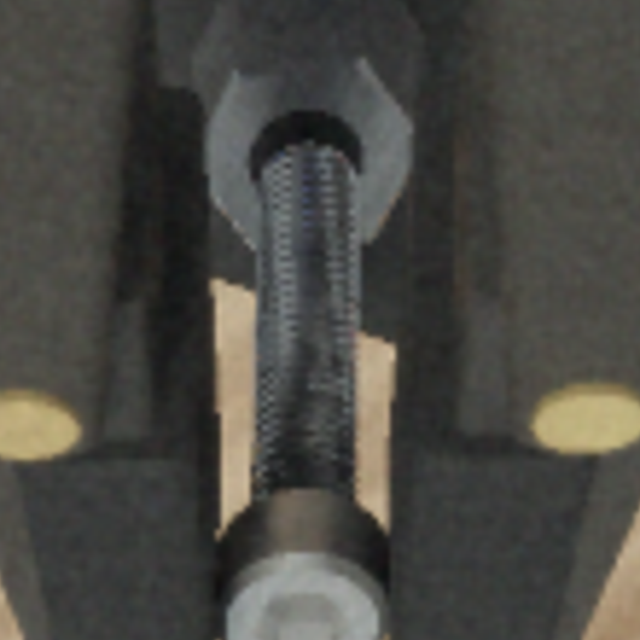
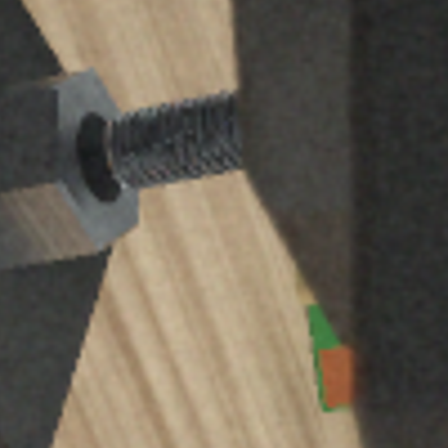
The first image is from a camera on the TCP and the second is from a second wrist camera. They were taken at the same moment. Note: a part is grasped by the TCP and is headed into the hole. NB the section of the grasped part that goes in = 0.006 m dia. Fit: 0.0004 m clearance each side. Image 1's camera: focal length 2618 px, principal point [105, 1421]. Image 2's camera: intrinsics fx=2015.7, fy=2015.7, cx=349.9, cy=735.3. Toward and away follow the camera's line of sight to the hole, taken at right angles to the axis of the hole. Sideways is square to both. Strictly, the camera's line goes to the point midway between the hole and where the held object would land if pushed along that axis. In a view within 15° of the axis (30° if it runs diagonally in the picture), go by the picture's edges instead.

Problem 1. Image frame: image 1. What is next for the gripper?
It's lined up and straight, so push it straight in.

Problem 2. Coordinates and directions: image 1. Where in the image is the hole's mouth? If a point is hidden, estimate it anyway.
[306, 162]

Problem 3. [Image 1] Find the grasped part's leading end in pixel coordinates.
[308, 185]

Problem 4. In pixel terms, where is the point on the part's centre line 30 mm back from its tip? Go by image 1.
[302, 559]

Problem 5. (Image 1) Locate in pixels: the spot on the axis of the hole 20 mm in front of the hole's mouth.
[302, 400]

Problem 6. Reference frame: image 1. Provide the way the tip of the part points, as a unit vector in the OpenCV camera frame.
[0.04, -0.89, 0.46]

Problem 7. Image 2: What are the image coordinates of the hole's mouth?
[100, 158]

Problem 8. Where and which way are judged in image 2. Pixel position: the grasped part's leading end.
[123, 153]

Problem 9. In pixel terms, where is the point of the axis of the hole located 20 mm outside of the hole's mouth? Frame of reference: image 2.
[339, 110]

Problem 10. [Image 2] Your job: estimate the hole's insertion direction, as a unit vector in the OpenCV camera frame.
[-0.91, 0.06, 0.40]

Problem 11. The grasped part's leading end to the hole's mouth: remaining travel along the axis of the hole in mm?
2.0 mm

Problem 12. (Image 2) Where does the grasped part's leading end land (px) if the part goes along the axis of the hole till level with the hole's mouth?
[100, 157]

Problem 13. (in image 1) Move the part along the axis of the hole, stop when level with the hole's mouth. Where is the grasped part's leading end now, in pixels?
[308, 163]
